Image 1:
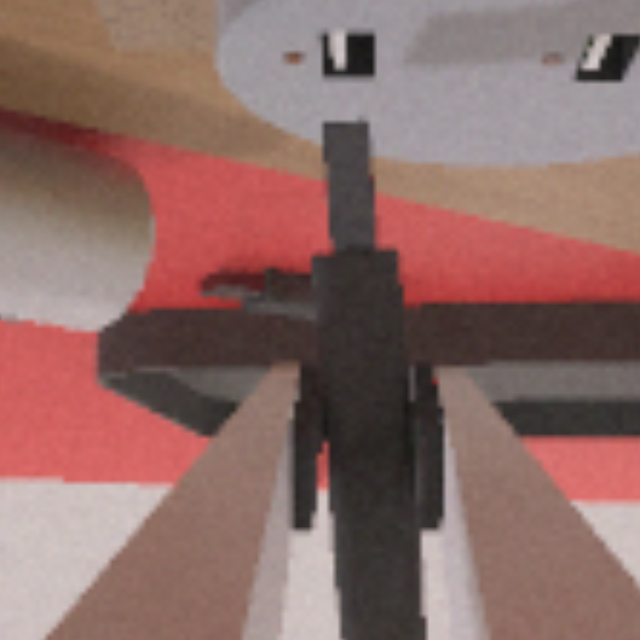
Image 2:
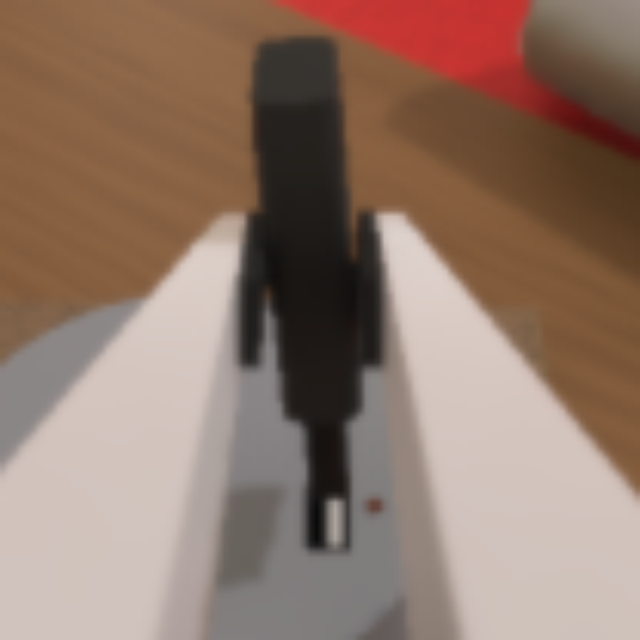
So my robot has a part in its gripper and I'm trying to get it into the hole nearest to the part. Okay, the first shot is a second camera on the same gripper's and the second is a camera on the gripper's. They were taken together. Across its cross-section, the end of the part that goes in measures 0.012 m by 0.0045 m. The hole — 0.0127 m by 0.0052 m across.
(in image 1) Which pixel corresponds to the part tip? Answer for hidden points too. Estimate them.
(345, 130)
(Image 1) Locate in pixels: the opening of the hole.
(348, 56)
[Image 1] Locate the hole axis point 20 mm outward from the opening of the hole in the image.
(346, 256)
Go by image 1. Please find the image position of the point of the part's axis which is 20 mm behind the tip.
(361, 336)
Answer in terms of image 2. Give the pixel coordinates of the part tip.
(330, 465)
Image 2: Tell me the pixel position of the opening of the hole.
(328, 506)
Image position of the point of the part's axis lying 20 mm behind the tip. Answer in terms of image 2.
(317, 321)
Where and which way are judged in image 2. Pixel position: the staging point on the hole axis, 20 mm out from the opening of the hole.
(330, 392)
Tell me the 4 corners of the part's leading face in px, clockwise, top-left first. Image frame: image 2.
(311, 433), (350, 431), (351, 501), (310, 503)
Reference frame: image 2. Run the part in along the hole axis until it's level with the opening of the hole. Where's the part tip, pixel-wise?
(330, 506)
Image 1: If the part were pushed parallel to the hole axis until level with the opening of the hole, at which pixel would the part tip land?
(346, 56)
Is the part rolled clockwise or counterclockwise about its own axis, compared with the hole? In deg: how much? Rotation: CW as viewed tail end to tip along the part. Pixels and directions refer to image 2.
0 degrees
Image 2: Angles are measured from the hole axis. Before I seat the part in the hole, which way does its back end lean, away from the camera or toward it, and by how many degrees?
Away from the camera, by 11 degrees.
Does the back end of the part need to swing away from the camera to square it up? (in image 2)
No
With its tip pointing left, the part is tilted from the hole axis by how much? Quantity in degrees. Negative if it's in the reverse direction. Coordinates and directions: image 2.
-5
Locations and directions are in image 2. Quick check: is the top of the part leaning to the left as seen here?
Yes.
